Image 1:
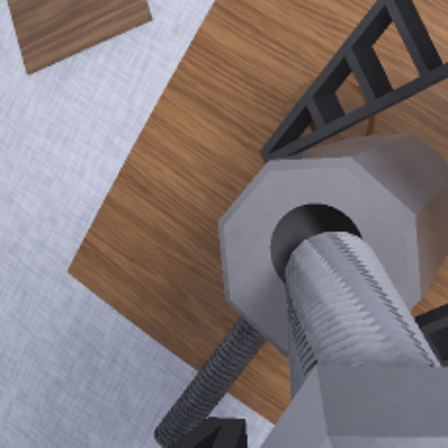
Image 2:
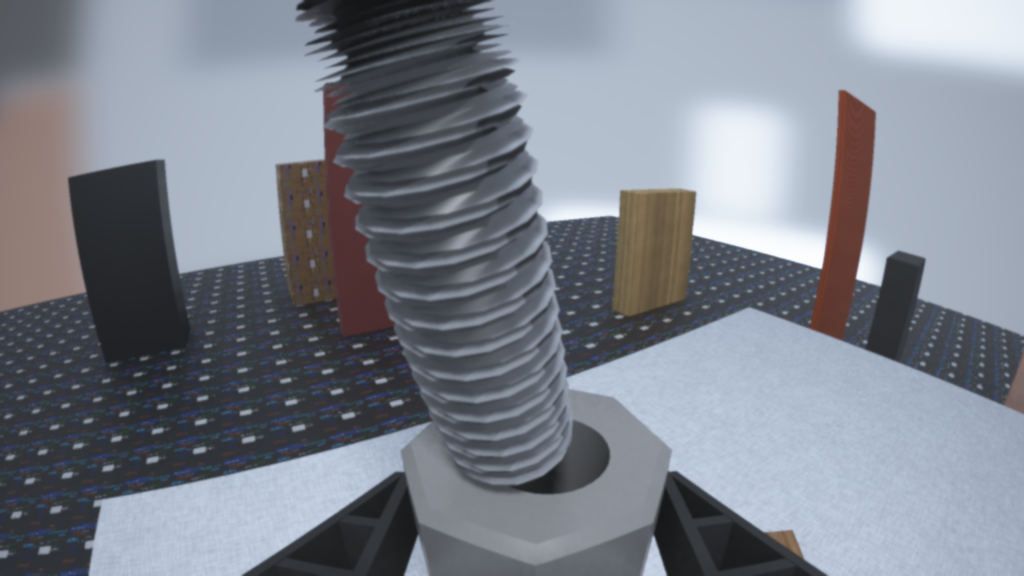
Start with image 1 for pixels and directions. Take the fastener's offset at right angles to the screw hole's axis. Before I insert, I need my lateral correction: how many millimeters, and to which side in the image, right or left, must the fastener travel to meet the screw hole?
4.7 mm, left
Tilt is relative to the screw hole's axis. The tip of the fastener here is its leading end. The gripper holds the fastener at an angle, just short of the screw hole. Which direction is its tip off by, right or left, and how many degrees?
Left, 17 degrees
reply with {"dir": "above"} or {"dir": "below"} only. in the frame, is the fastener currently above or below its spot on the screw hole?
{"dir": "below"}
